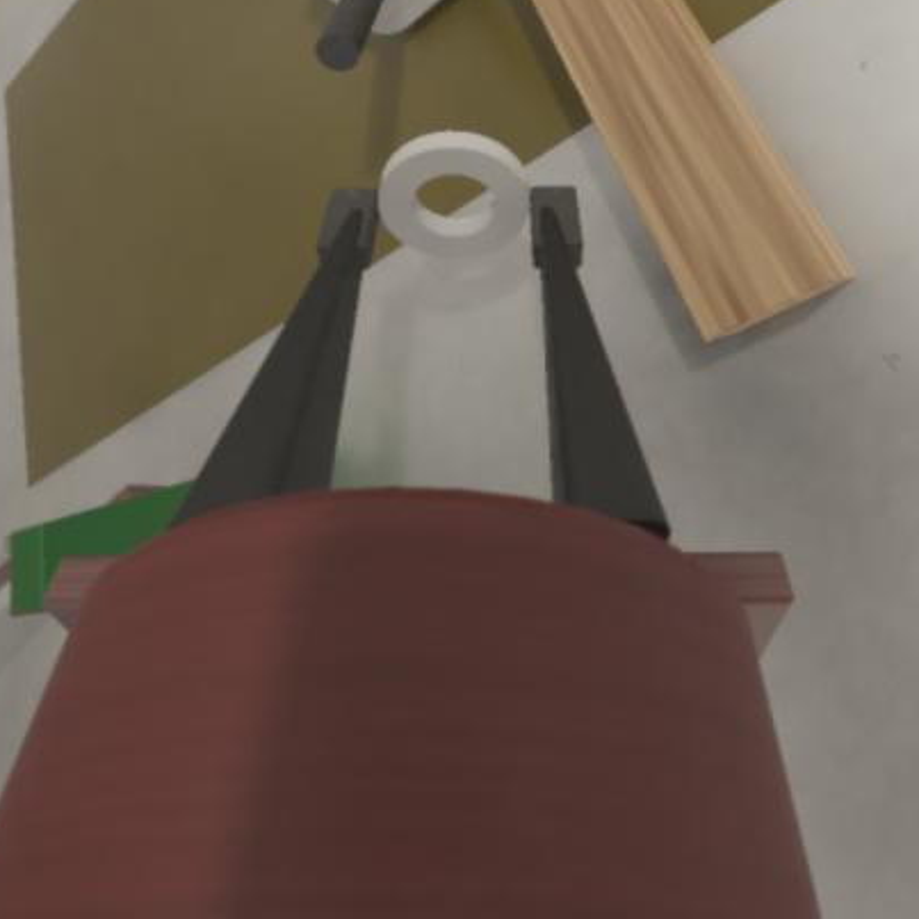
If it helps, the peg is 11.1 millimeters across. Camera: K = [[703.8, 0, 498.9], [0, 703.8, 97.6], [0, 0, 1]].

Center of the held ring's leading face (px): (455,188)
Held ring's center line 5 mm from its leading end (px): (454,203)
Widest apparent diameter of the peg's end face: 45 px
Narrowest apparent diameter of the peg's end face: 36 px
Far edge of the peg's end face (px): (333,70)
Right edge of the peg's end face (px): (358,59)
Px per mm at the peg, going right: 4.1
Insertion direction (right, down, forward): [0.07, -0.58, 0.81]
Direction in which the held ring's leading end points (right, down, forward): [0.00, -0.58, 0.82]
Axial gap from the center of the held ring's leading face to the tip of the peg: 25.5 mm
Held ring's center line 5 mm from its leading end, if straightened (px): (452,203)
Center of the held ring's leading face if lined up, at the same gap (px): (307,114)
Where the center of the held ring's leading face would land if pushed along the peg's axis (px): (466,122)

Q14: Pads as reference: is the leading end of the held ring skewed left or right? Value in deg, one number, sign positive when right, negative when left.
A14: 0

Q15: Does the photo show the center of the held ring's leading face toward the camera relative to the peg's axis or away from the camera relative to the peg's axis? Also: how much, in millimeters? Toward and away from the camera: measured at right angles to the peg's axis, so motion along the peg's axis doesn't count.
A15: 9.2 mm away

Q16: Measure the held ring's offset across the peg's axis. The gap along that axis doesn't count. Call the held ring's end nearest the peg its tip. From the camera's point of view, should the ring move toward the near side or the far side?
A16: Toward the near side.
